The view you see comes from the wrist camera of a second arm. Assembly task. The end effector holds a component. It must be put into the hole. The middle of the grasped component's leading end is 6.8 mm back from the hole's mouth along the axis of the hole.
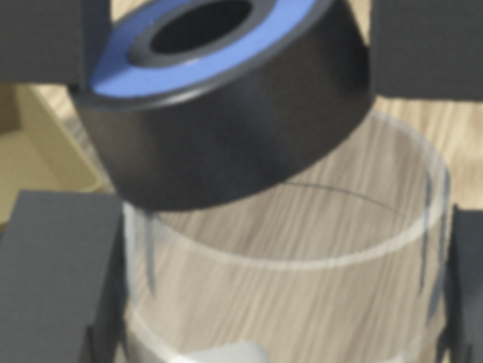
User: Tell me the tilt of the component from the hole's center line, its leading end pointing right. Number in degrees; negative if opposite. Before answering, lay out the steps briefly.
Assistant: Leading end at [243, 122]
10 mm back along its center line: [214, 56]
If it were straight, that would be at [244, 51]
The difference has a component of 29.6 px left
At about 8.06 px/mm, that's 29.6 / 8.06 = 3.7 mm
Its tail end leans asin(3.7 / 10) = 22° that way, so its leading end points right
Final answer: +22
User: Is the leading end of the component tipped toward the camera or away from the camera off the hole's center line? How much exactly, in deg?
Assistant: 0°
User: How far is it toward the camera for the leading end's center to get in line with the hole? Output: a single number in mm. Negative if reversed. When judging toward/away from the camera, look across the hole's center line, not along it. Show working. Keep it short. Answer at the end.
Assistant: Leading end at [243, 122], hole at [287, 170]
Gap along the axis ≈ 6.8 mm
Pushed straight in, it lands at [243, 168]
Its miss has a component of 1.0 px away from the camera
Scale that way ≈ 4.11 px/mm
Offset = 1.0 / 4.11 = 0.2 mm
Final answer: +0.2
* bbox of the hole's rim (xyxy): [143, 102, 431, 256]
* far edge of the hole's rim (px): [286, 101]
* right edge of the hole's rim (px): [430, 172]
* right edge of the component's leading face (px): [378, 77]
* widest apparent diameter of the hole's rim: 289 px
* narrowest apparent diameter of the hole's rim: 154 px
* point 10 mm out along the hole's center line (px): [289, 101]
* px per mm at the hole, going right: 7.7
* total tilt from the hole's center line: 22°
